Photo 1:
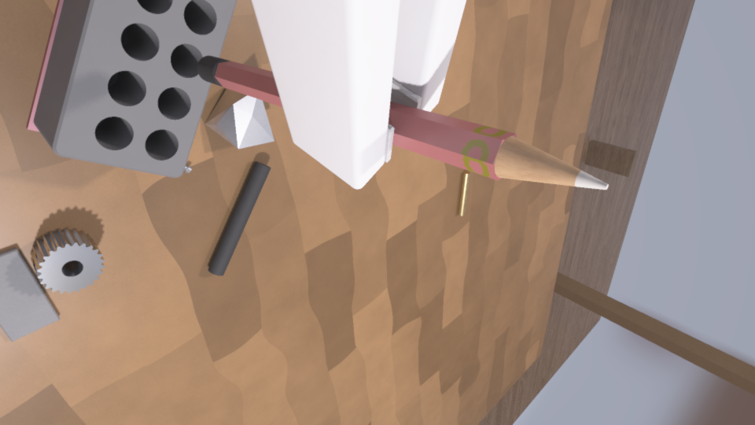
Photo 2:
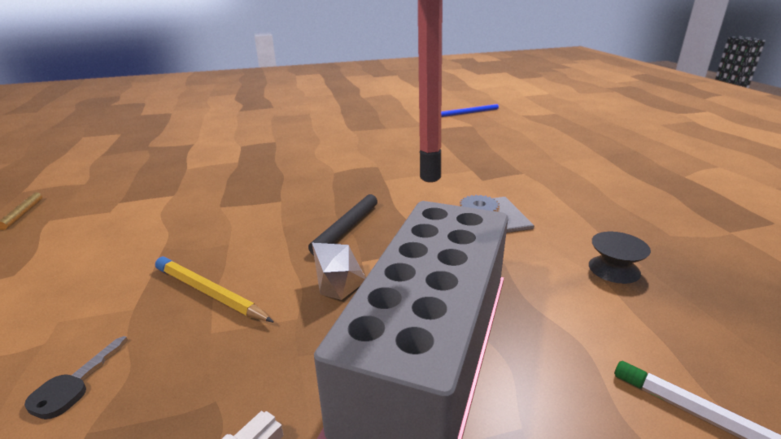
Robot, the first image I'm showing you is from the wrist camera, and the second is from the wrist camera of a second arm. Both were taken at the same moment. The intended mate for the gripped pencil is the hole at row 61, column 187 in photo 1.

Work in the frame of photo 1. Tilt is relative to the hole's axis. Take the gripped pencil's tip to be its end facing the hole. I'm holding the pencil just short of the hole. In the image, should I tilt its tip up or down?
Up
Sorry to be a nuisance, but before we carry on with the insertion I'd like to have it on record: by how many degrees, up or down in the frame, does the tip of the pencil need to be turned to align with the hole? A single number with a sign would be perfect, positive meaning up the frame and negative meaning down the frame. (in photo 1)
+2°
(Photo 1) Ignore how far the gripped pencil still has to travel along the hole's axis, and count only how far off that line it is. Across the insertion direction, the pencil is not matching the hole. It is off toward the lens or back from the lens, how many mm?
Toward the lens, 7.5 mm.
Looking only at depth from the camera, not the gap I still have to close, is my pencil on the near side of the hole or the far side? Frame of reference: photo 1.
It's on the near side.
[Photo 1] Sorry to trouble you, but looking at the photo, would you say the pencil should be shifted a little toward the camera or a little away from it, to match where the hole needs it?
away
